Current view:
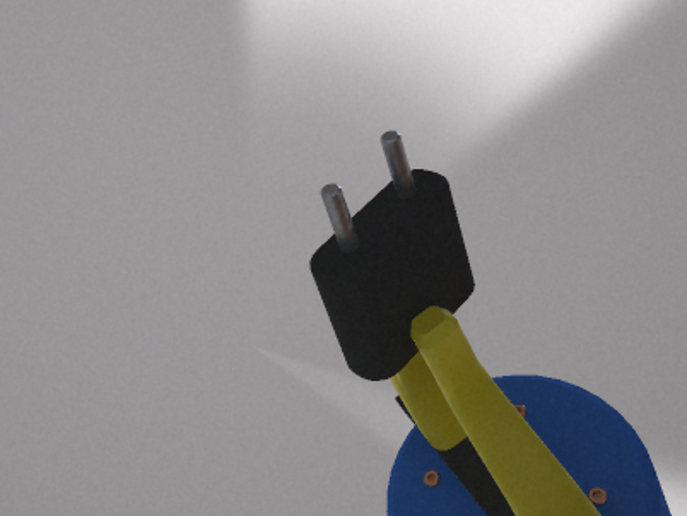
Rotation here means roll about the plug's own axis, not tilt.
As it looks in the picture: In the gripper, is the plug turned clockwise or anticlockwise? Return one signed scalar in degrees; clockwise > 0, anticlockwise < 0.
-18
